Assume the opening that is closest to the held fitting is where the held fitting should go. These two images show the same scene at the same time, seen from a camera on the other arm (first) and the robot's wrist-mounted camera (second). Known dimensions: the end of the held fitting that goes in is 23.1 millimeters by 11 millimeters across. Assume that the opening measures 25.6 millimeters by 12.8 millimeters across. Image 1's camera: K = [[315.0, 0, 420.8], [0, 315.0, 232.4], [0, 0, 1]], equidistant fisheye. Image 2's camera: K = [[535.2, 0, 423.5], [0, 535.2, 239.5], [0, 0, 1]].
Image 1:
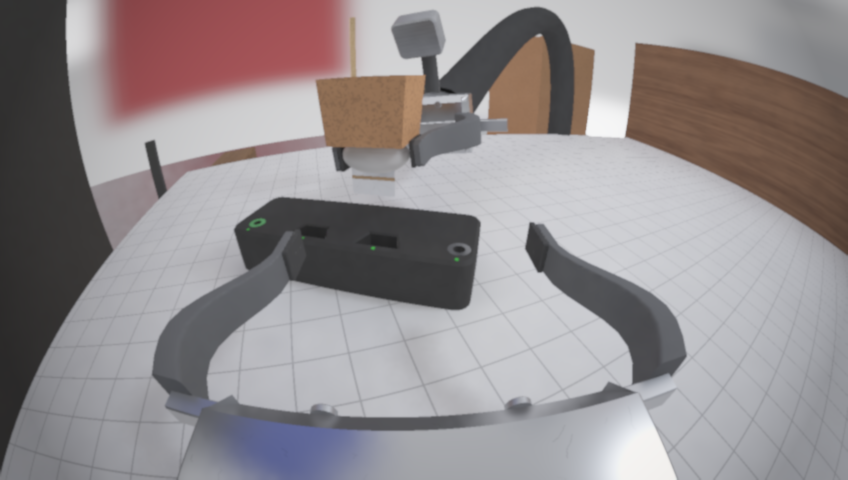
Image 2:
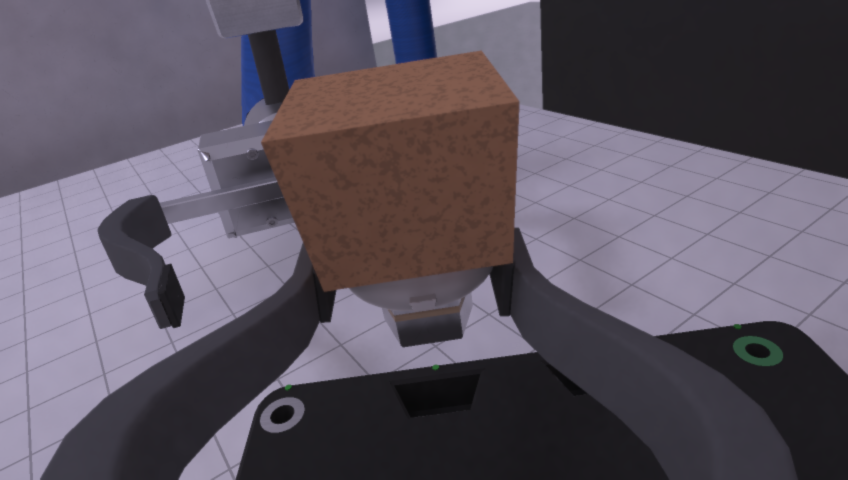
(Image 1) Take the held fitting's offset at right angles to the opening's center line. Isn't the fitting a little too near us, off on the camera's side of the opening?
No

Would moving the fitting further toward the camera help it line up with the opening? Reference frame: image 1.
Yes

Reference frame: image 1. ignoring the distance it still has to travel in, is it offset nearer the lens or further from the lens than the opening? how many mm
further from the lens, 4.2 mm
